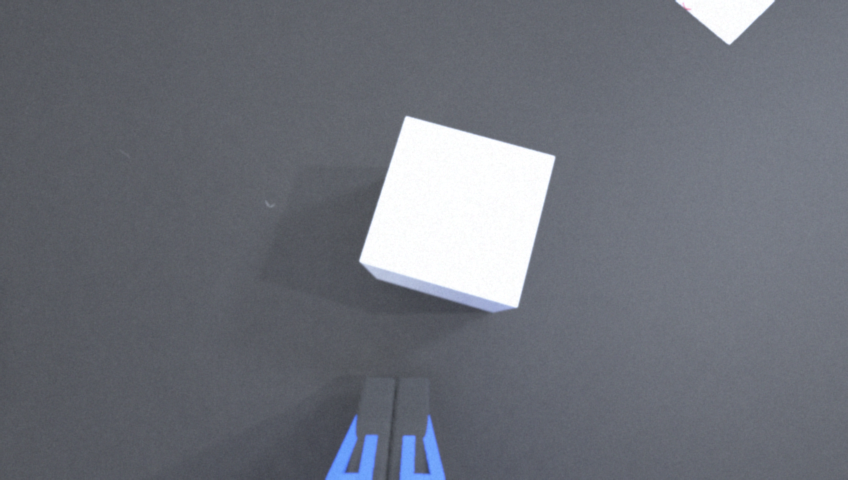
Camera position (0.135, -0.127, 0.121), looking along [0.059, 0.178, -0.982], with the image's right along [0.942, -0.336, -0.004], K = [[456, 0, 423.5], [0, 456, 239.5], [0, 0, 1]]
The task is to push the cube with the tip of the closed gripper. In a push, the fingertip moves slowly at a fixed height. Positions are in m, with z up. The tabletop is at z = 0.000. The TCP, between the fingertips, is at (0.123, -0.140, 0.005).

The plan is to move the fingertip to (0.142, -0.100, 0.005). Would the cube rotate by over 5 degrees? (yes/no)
yes

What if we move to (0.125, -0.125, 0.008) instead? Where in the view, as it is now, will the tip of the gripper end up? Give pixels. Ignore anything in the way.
(386, 335)
